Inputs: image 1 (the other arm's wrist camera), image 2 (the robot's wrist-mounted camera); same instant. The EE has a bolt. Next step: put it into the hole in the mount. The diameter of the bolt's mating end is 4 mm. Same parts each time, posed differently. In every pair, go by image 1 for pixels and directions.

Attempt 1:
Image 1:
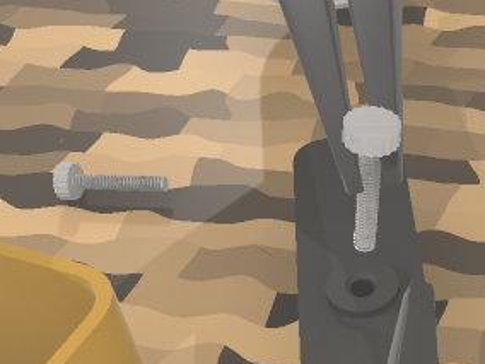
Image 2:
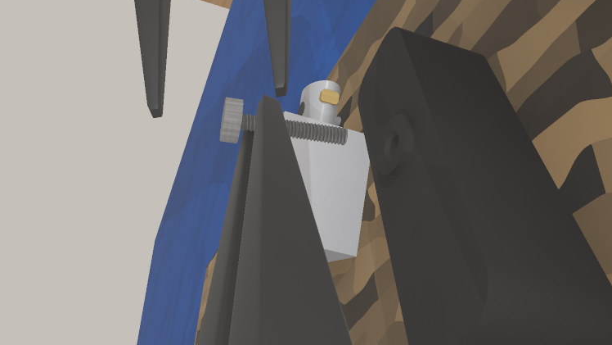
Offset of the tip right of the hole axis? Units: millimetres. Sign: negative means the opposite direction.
+1
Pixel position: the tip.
x=364, y=245
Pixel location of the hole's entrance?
x=362, y=284

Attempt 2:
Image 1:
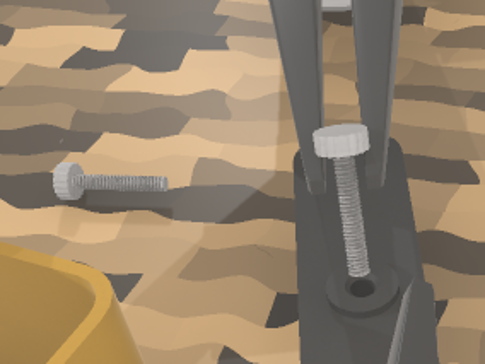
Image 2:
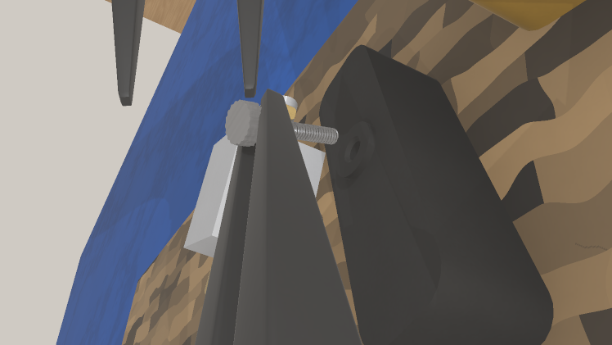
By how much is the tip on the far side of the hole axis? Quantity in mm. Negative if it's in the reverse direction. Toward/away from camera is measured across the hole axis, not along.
-2
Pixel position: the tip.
x=359, y=273
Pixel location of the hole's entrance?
x=362, y=284

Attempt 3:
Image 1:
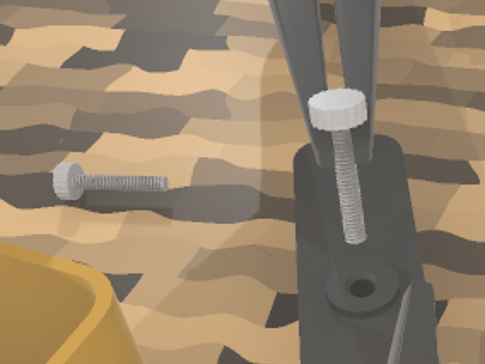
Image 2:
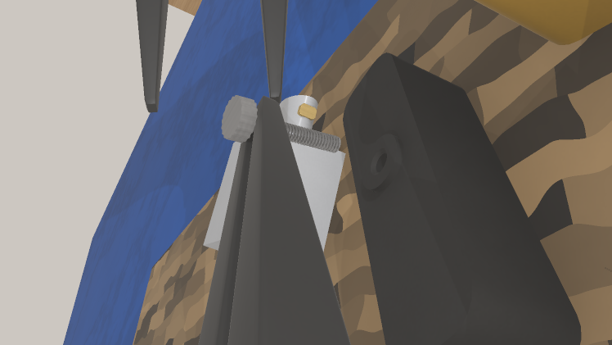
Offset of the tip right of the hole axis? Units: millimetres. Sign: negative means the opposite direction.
0
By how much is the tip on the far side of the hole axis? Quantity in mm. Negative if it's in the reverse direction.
0
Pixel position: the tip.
x=355, y=238
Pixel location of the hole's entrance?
x=362, y=284
